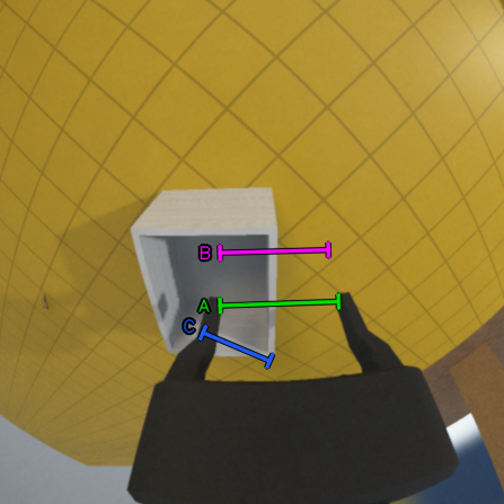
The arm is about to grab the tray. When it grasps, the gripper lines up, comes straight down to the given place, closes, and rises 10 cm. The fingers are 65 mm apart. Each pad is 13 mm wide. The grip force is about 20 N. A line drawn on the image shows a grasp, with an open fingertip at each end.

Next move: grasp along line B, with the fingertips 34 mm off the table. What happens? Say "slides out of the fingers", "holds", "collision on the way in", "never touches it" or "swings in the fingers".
holds
